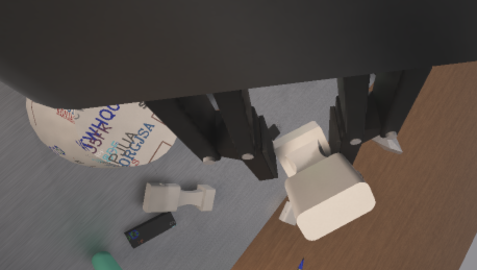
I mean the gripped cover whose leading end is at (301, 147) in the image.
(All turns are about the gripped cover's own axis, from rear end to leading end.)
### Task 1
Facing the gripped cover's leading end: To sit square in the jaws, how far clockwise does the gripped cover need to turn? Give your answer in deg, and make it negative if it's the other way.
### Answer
-18
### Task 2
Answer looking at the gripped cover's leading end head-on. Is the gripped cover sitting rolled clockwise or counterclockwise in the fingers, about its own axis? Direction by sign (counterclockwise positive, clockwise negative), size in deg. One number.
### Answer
-18
